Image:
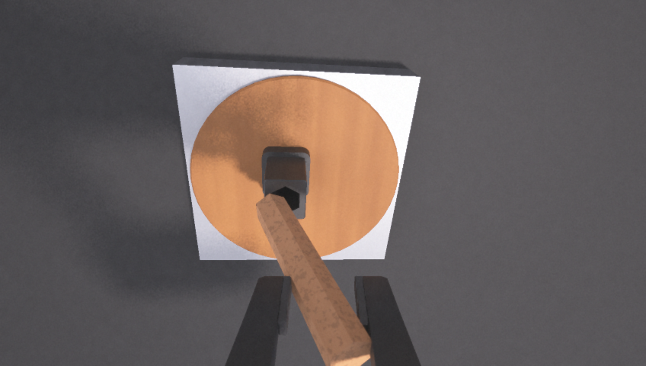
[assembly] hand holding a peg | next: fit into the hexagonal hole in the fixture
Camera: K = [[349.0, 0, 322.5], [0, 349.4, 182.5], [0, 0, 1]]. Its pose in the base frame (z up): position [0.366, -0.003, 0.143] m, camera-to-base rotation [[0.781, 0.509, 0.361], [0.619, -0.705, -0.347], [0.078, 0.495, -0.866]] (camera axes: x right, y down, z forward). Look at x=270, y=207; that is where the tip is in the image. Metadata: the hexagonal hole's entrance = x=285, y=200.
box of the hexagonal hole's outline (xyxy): [270, 187, 299, 213]
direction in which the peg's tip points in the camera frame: [-0.40, -0.48, 0.78]
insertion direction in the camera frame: [-0.08, -0.49, 0.87]
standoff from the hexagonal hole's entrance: 1.9 mm
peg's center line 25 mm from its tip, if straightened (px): x=266, y=256
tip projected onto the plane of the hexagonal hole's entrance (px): x=270, y=204

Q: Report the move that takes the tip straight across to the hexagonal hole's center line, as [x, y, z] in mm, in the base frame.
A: [3.2, 4.1, 0.0]

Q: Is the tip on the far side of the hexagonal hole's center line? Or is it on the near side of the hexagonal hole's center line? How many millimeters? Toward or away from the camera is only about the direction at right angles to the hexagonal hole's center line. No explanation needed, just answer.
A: far side, 1.8 mm

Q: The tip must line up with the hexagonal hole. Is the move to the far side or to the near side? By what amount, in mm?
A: near side, 1.8 mm

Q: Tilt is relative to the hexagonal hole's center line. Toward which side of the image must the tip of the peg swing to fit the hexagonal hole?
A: Right

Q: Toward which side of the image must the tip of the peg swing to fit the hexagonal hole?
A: Right

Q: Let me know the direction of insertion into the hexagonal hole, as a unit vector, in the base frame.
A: [0.00, 0.00, -1.00]

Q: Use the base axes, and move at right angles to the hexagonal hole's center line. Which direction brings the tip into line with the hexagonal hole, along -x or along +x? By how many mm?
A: +x, 3.2 mm

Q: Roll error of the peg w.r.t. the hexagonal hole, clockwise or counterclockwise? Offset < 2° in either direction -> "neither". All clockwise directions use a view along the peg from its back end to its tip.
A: counterclockwise
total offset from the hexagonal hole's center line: 5.2 mm
